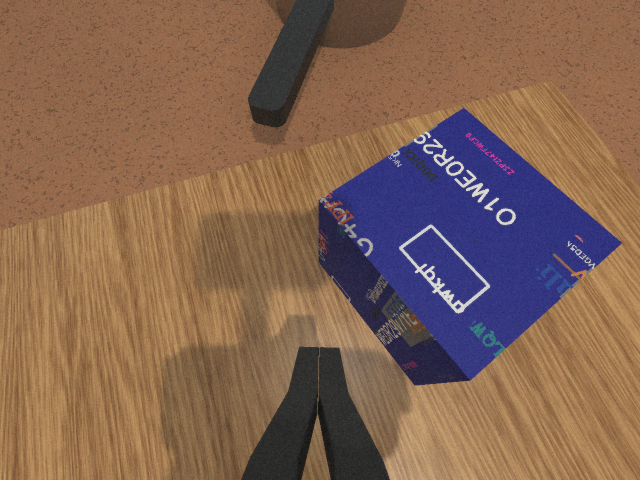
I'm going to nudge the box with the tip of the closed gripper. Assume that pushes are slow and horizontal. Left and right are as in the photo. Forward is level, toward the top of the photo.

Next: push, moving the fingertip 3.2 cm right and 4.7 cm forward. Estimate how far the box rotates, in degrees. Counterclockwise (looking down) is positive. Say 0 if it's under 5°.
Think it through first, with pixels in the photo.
The push goes from (318, 358) to (391, 246).
In the photo, it goes mostly up.
The center of mass is at (437, 254). Projected to the push's height, it's at (457, 231).
The push's line passes left of the center of mass.
Pushing up, left of the center of mass, turns it clockwise.
Answer: -11

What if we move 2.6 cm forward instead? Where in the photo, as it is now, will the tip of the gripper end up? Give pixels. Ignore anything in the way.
(319, 293)

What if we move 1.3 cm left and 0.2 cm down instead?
(285, 358)

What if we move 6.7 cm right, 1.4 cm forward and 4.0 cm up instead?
(545, 297)

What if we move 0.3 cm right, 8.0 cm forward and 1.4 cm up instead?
(325, 163)

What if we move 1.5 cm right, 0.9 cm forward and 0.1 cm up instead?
(356, 333)

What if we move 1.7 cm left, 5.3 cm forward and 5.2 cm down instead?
(289, 271)

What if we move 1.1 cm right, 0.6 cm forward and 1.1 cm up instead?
(348, 338)
